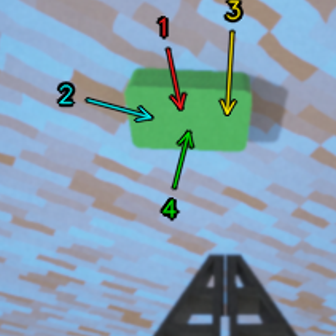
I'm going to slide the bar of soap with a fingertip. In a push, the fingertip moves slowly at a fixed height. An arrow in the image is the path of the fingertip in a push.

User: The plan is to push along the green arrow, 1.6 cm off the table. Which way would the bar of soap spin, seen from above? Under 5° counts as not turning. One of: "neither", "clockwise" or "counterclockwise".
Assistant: neither

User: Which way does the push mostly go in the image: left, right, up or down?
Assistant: up
